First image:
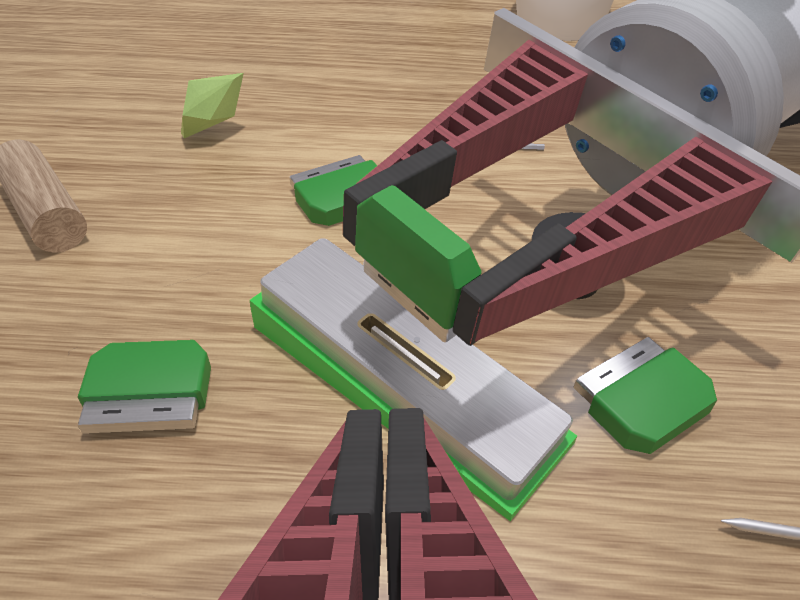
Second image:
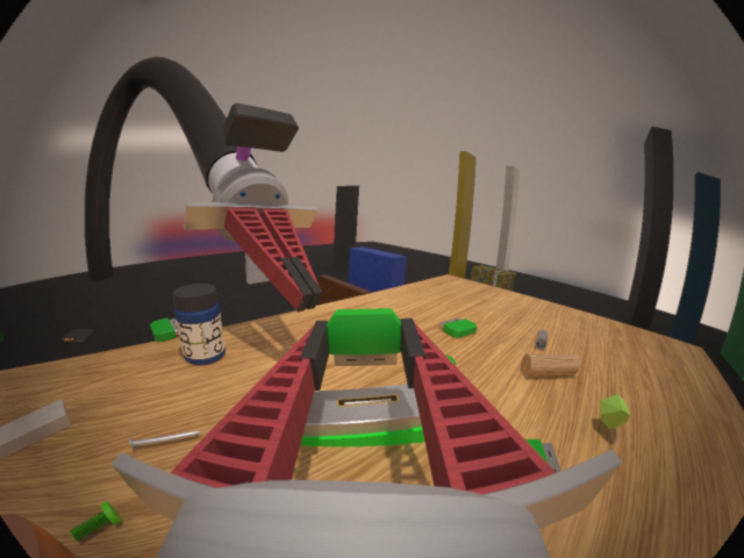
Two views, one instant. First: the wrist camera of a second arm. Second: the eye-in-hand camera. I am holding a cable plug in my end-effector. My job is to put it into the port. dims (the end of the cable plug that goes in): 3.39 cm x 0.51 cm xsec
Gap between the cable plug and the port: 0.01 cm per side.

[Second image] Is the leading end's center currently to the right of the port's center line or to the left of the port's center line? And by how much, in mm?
Left, 0.2 mm
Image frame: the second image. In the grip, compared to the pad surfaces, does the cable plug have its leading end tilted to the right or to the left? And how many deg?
0 degrees
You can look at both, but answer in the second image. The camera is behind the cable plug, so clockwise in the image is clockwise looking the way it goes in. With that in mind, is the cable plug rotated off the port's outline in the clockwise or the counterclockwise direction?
It's rotated off in the clockwise direction.
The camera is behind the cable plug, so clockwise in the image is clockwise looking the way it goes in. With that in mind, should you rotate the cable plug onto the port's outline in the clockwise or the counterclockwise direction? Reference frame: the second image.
Rotate it in the counterclockwise direction.
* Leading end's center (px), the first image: (408, 301)
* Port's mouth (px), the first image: (405, 350)
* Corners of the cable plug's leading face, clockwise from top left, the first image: (361, 270), (375, 262), (457, 334), (444, 344)
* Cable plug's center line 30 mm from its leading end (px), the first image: (419, 222)
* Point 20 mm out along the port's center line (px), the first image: (411, 308)
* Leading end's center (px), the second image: (365, 363)
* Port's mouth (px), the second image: (367, 400)
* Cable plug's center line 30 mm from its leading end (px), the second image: (363, 312)
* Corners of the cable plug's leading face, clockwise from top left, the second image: (335, 361), (396, 360), (397, 365), (334, 366)
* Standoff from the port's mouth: 24.9 mm
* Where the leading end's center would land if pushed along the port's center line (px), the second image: (367, 398)
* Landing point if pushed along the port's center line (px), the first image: (400, 354)
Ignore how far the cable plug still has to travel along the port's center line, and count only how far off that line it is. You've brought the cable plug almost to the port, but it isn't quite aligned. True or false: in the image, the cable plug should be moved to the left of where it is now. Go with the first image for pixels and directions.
False
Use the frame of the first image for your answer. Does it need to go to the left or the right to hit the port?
right
